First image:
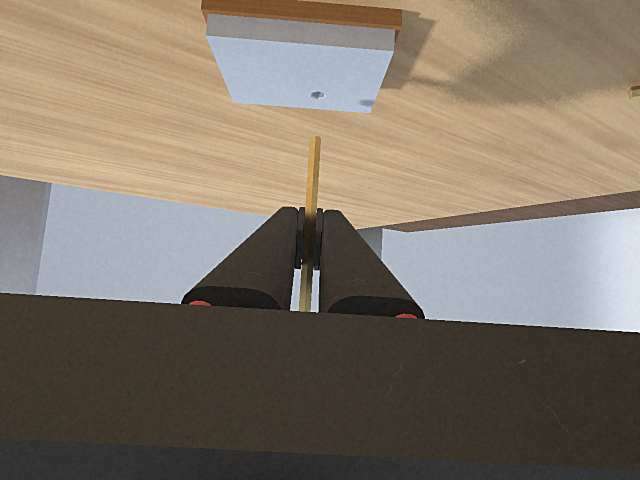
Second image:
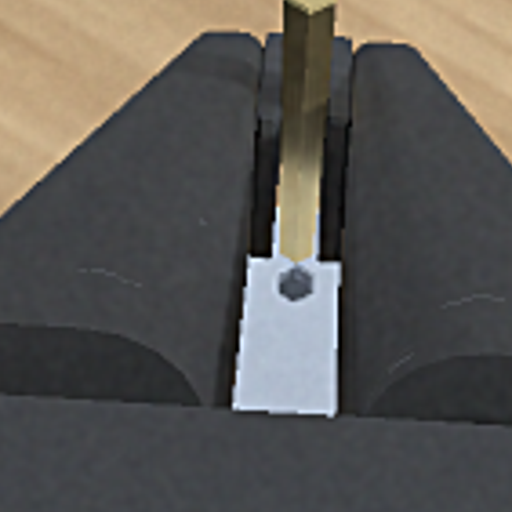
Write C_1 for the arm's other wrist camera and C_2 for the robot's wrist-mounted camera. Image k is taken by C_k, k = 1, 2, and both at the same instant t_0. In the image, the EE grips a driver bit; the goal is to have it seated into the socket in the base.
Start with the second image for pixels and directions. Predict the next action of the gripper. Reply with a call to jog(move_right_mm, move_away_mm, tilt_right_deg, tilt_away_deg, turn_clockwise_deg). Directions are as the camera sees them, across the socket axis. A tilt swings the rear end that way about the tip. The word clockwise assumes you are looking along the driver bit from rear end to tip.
jog(0.0, 0.0, 0, 0, 0)
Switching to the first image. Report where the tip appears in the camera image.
[315, 137]
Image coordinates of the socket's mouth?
[318, 95]
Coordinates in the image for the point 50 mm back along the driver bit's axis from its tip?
[306, 287]
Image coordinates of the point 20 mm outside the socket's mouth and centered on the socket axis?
[314, 152]
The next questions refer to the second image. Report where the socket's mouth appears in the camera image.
[294, 283]
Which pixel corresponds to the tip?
[296, 245]
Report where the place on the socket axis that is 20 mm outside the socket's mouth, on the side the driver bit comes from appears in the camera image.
[297, 231]
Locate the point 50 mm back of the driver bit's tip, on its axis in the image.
[307, 51]
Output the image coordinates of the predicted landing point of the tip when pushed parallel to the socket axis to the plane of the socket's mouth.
[294, 283]
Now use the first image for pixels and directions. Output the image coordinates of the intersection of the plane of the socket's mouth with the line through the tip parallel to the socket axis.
[318, 95]
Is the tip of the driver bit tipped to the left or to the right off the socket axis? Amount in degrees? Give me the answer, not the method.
0 degrees
